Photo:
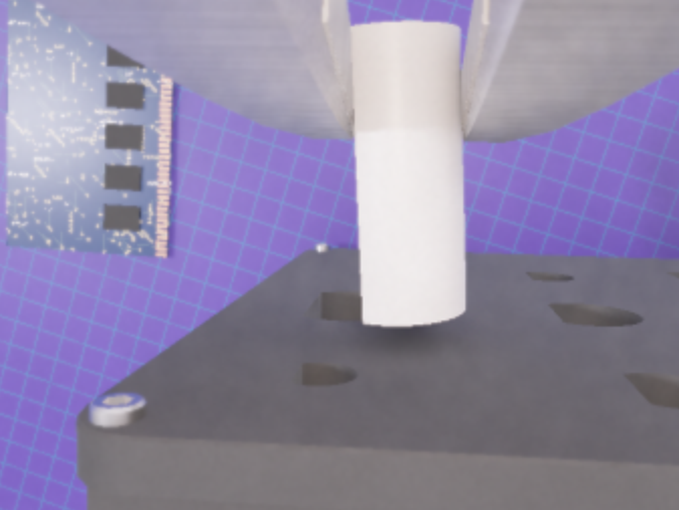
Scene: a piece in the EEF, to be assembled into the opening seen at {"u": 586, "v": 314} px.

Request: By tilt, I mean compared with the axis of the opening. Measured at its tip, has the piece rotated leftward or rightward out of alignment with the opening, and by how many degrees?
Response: Rightward, 3°
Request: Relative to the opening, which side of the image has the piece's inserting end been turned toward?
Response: Right
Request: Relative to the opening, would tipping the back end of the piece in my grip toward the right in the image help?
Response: Yes
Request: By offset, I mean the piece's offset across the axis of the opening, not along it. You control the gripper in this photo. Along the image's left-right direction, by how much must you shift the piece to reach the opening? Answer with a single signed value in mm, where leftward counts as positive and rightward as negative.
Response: -32.4 mm
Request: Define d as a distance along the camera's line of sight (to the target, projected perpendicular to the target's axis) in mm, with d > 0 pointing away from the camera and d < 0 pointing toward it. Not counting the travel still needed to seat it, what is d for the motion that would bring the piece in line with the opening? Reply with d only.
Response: 28.4
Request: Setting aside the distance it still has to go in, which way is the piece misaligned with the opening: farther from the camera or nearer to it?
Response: Nearer
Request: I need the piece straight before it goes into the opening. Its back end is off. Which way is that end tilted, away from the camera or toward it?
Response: Toward the camera.
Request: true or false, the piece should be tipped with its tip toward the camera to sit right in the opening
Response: true
